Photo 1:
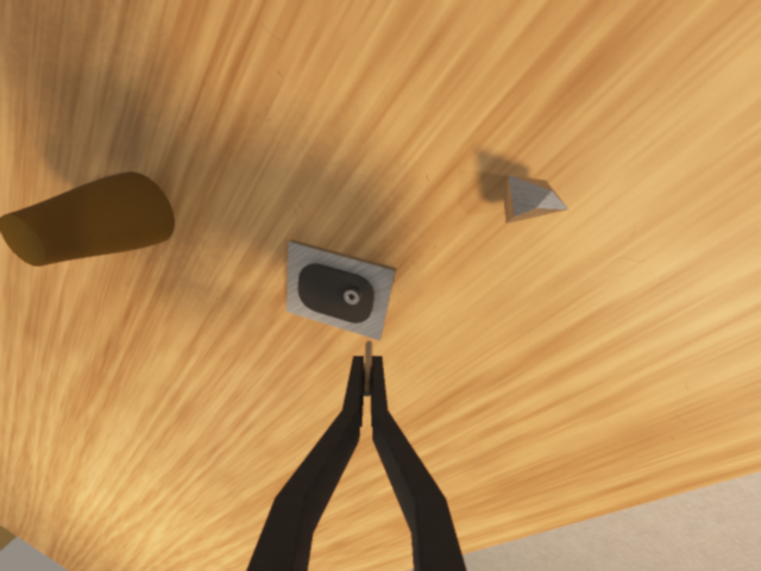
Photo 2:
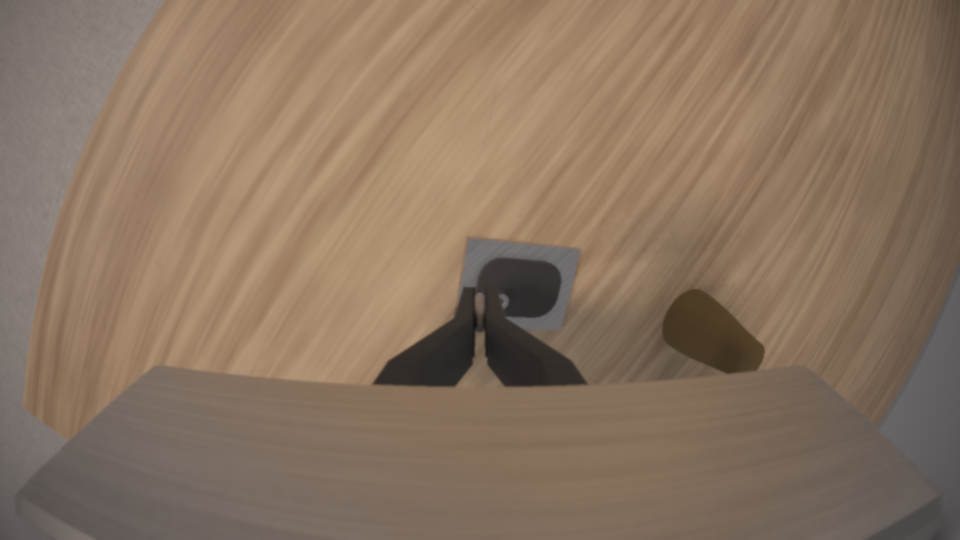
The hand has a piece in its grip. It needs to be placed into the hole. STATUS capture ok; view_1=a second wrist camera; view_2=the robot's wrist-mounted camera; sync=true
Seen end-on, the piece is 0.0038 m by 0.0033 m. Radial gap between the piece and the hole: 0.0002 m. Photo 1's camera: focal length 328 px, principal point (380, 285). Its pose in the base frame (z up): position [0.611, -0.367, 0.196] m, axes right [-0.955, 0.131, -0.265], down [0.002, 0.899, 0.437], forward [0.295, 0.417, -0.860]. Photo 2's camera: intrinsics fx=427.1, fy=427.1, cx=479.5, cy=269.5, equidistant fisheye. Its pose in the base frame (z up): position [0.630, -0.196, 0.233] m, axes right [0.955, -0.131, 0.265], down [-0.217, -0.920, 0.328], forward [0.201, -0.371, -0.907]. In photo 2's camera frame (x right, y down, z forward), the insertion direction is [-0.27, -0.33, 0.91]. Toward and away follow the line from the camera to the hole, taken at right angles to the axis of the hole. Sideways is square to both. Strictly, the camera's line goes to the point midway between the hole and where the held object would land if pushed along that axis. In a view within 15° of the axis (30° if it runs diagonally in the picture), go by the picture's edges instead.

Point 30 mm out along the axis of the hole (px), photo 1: (329, 328)
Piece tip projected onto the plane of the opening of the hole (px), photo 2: (469, 280)
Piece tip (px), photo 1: (369, 342)
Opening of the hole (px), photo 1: (351, 297)

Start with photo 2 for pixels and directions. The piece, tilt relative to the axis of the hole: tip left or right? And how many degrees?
15° right
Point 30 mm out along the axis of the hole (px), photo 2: (521, 329)
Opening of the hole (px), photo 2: (500, 302)
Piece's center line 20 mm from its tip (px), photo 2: (480, 314)

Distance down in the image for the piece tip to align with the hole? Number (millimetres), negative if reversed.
13.1

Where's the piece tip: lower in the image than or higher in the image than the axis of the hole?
Higher
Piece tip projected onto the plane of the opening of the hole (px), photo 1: (379, 322)

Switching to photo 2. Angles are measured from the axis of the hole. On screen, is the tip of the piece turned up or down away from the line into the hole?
down

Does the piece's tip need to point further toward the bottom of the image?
No
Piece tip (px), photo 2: (480, 296)

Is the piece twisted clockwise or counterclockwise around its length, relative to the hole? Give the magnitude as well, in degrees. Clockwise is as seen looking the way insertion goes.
Unclear from this view: somewhere between 11° clockwise and 23° counterclockwise. I'd look again from closer, or from another side.

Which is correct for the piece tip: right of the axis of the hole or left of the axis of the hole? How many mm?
15.8 mm left

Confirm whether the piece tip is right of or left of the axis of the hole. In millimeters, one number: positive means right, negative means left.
-15.8
